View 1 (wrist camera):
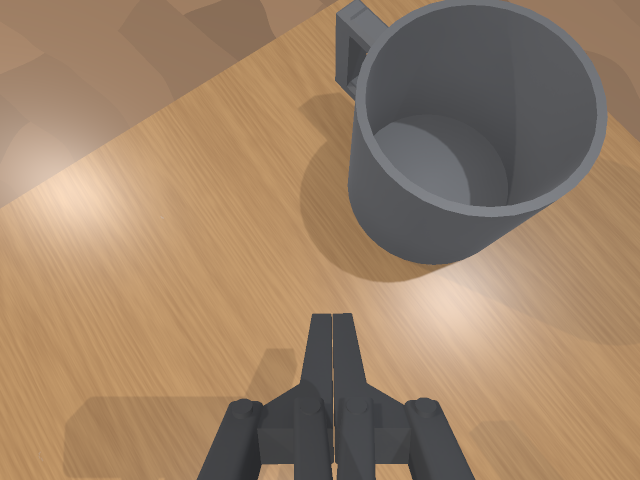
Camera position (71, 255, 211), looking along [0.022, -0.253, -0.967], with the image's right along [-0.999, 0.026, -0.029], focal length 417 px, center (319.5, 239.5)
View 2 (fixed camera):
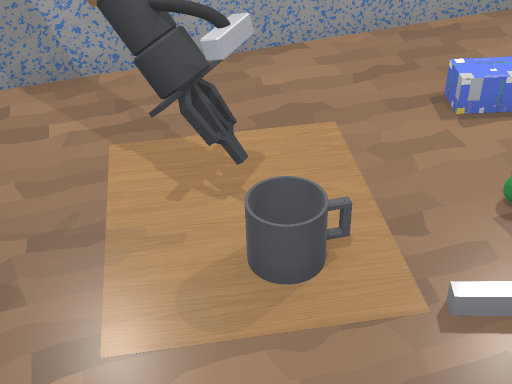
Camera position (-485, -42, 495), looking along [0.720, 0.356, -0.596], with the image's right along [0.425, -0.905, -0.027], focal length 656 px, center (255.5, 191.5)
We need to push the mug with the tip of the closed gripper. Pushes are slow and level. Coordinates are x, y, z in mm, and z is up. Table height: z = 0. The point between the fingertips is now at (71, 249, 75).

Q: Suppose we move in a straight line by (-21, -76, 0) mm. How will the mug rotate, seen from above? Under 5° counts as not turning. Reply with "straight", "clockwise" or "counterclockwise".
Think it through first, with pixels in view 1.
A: The push goes from (332, 327) to (382, 113).
In view 1, it goes mostly up.
The center of mass is at (436, 149). Projected to the push's height, it's at (464, 96).
The push's line passes left of the center of mass.
Pushing up, left of the center of mass, turns it clockwise.
Answer: clockwise

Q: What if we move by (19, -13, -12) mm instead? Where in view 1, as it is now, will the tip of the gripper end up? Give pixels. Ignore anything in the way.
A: (278, 292)

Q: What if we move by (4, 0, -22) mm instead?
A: (321, 329)

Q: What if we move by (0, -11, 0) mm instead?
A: (331, 293)

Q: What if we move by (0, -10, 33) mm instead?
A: (330, 280)

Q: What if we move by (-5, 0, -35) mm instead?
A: (345, 331)

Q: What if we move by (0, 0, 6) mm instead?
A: (330, 327)
